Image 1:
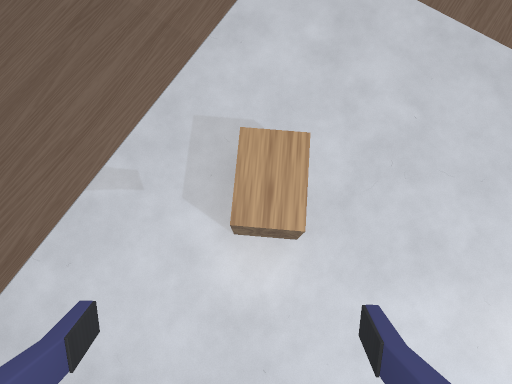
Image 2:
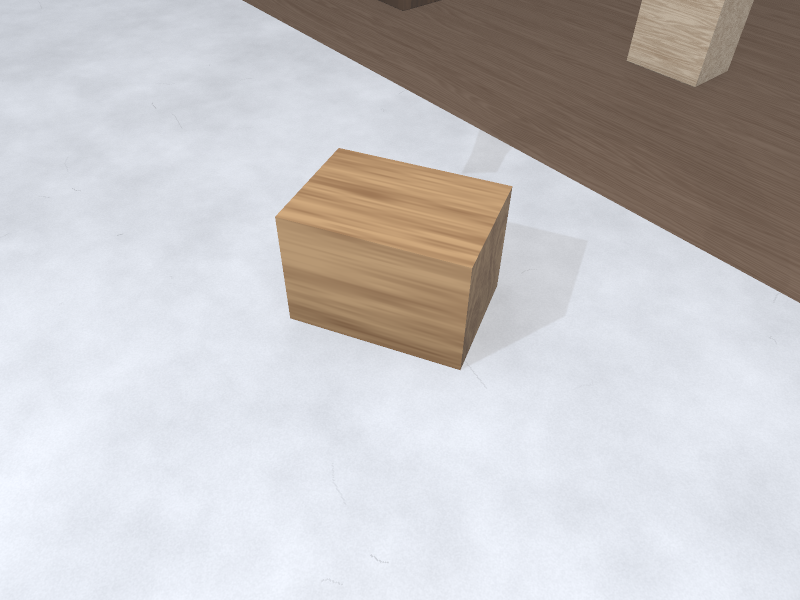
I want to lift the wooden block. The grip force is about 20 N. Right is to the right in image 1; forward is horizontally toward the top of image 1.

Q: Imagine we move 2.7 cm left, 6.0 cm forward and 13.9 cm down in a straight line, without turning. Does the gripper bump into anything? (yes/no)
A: yes
